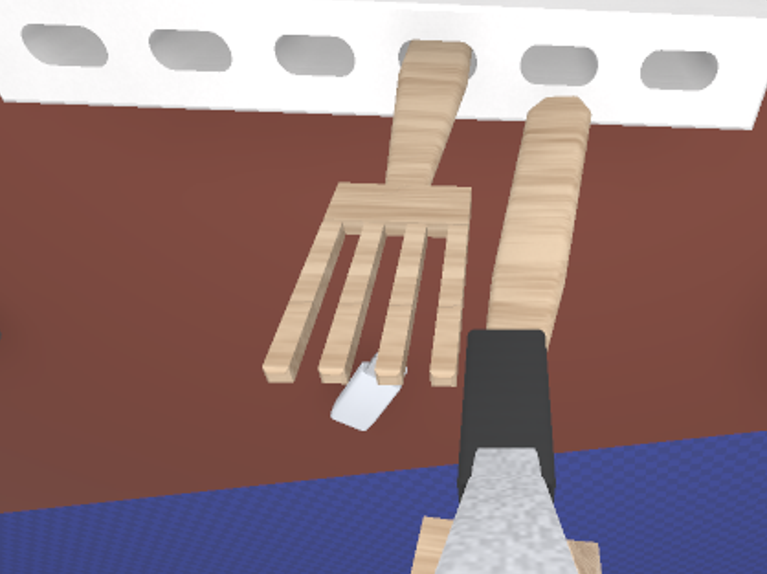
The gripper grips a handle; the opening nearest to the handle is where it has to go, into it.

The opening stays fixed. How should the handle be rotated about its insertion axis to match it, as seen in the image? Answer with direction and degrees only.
clockwise 11 degrees

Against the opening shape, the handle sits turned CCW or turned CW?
CCW

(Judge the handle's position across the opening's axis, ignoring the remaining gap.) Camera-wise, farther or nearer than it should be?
Farther

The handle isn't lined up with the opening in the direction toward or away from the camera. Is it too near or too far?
Too far

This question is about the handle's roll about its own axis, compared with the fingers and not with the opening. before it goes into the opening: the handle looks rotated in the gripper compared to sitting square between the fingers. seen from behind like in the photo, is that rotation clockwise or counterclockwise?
counterclockwise

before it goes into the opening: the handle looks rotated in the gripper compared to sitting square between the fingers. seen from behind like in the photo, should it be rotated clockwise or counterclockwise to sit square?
clockwise

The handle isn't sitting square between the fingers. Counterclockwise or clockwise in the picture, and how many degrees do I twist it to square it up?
Clockwise, 7°

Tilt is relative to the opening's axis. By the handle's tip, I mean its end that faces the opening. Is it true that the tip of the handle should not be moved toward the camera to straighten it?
Yes

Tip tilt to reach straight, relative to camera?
17° away from the camera.

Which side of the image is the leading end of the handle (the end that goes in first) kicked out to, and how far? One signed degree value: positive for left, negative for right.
-14°

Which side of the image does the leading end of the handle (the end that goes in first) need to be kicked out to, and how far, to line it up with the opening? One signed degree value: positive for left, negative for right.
14°

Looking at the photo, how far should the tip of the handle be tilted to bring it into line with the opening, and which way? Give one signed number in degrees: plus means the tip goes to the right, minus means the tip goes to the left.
-14°
